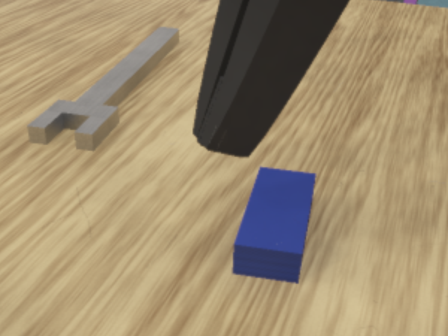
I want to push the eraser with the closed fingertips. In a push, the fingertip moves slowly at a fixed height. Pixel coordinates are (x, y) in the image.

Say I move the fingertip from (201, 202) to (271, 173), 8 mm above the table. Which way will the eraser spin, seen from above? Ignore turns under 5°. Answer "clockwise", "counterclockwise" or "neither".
clockwise
